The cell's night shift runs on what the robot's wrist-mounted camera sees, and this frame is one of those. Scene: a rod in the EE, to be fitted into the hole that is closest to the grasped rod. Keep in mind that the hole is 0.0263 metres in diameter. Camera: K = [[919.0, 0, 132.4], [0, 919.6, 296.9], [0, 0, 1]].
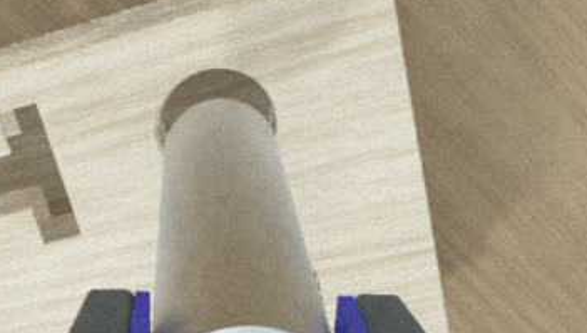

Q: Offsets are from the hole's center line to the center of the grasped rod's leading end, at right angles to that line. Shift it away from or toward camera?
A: Toward
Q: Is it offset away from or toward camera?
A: Away
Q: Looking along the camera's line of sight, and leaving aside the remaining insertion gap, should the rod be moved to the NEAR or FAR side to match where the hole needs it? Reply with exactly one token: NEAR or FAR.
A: NEAR
